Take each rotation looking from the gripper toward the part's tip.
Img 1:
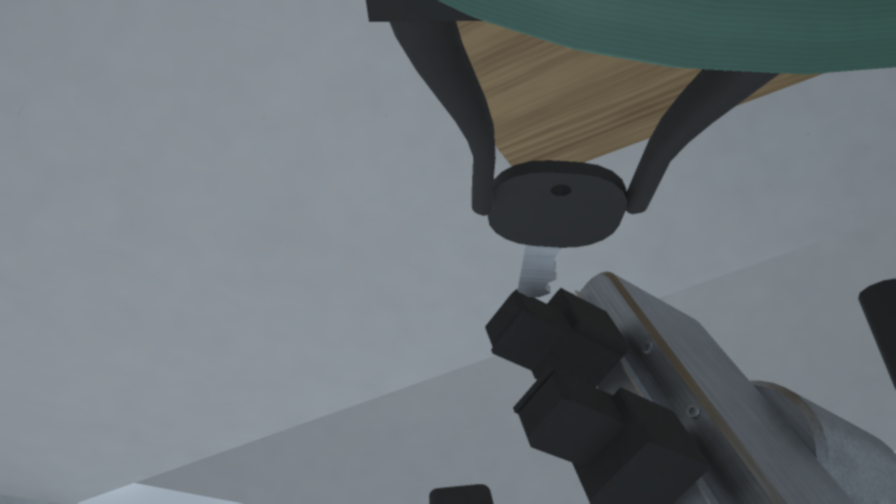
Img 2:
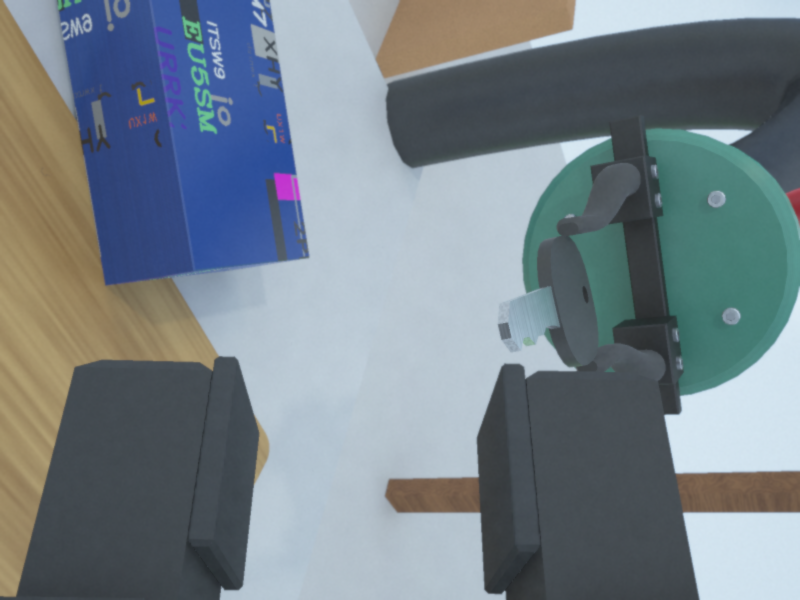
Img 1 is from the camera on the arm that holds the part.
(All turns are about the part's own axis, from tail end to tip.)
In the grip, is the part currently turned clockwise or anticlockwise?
Clockwise

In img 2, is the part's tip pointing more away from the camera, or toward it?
Toward
